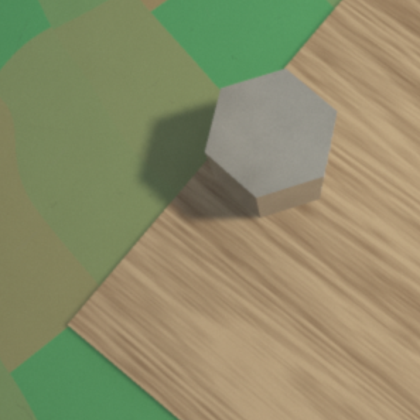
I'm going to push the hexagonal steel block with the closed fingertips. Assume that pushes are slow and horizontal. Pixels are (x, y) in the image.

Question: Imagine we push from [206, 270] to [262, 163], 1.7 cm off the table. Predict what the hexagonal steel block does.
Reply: It slides along with almost no turn.
